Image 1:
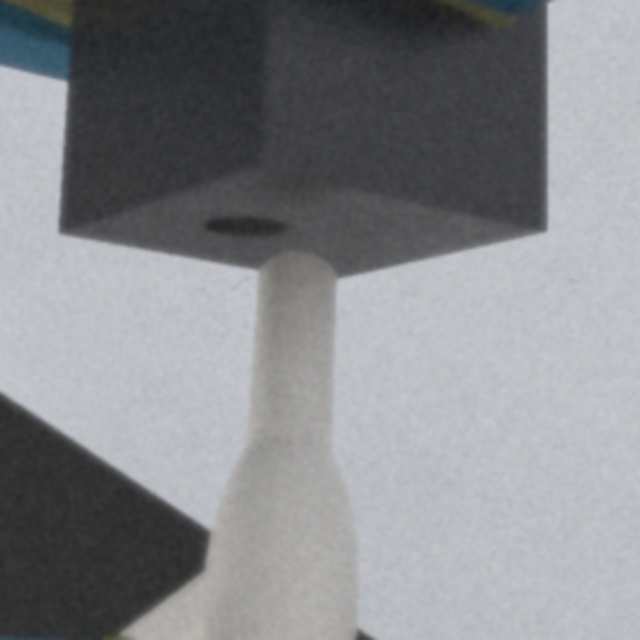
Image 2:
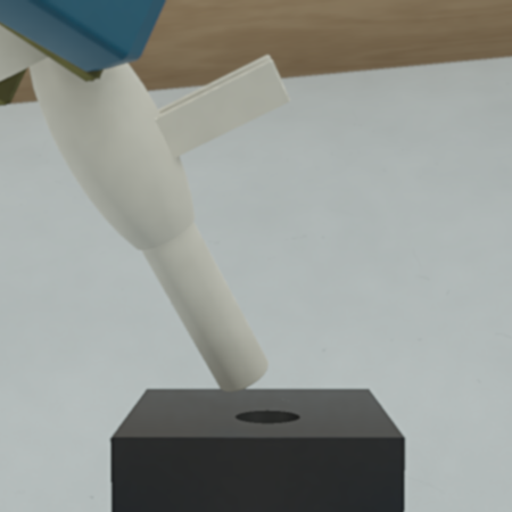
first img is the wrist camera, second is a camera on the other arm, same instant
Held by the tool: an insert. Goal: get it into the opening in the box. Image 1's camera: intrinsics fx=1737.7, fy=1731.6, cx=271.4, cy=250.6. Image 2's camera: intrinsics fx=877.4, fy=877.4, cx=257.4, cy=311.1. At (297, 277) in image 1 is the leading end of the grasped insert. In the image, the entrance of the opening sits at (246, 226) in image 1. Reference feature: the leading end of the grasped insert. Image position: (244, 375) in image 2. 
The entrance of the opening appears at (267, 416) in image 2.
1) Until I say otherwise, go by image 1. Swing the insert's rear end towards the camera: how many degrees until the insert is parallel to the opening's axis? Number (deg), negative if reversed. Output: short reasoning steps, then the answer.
If it were straight, the insert would be seen about 78° from end-on
It's seen about 46° from end-on
Its rear end leans 78 - 46 = 32° towards the camera, so its tip points away from the camera
=> -32

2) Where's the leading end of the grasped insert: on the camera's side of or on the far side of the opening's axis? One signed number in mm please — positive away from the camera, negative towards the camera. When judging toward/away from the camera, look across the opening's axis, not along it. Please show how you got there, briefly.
Image 1: tip at (297, 277), opening at (246, 226)
Image 2: tip at (244, 375), opening at (267, 416)
Let g be the gap along the axis, d the offset away from image 1's camera, and s the offset to the right in image 1
s ≈ 2.9 mm
In image 1 it looks 2.7 mm out along the axis: 0.97 g + 0.23 d = 2.7
In image 2 it looks -1.8 mm across the axis (right is positive): 0.8 d - 0.6 s = -1.8
Solving: g = 2.8 mm, d = -0.1 mm
=> -0.1

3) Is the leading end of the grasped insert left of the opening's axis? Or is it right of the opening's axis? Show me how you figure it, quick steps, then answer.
Tip at (297, 277), opening at (246, 226)
Gap along the axis ≈ 2.8 mm
Pushed straight in, it lands at (299, 228)
Its miss has a component of 52.4 px right
Scale that way ≈ 18.19 px/mm
Offset = 52.4 / 18.19 = 2.9 mm
=> Right
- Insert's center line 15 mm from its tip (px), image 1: (286, 497)
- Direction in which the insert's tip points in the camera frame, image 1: [0.05, -0.70, 0.71]
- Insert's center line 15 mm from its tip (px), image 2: (151, 207)
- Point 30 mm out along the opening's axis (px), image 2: (268, 3)
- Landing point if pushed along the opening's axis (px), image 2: (244, 410)

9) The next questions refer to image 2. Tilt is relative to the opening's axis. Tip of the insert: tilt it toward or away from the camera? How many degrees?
Toward, 22°

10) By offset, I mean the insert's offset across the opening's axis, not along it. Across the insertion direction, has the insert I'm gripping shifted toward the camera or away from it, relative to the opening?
It has shifted away from the camera.

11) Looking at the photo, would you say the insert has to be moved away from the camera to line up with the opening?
No
